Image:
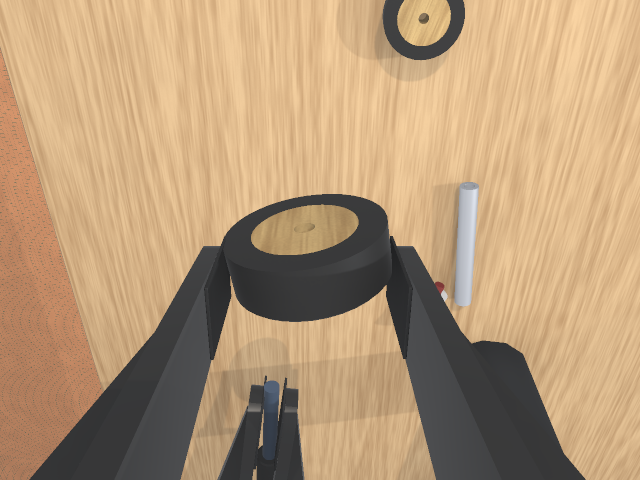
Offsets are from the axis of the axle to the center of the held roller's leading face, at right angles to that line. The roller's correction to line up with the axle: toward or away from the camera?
Away
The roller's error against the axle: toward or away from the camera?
Toward
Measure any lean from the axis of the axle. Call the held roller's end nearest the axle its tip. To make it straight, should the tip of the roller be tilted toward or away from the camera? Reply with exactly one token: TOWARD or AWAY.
AWAY
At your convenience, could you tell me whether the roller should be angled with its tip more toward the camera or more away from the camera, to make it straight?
Away
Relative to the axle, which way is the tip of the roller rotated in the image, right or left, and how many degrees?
Right, 13 degrees
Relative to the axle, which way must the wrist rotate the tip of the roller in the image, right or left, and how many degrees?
Left, 13 degrees
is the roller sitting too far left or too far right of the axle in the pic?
too far right
